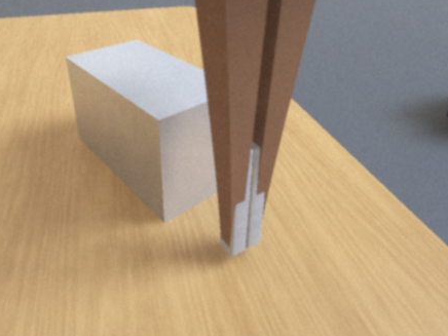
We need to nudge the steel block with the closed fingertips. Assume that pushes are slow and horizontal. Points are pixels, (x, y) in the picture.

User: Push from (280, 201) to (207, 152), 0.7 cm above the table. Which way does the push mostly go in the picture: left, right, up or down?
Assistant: left

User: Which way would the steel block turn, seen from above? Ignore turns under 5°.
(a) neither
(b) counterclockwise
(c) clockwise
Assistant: b
